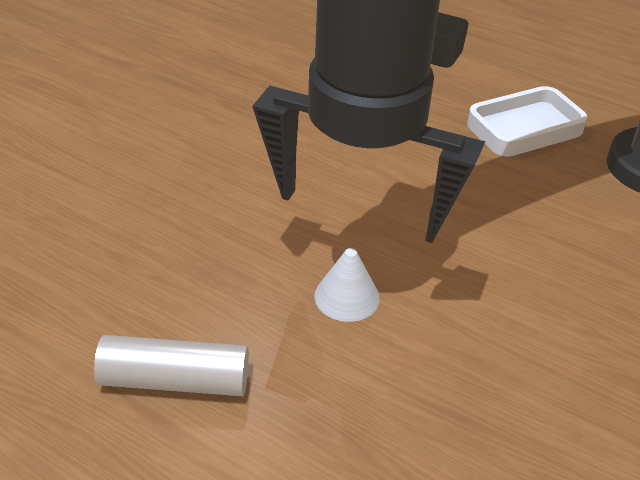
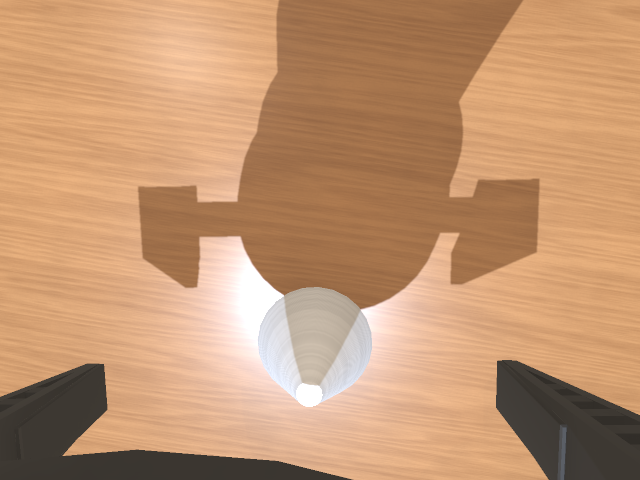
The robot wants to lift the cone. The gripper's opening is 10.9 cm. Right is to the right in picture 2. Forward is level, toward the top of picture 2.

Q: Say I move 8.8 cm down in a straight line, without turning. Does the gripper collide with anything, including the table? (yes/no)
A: yes
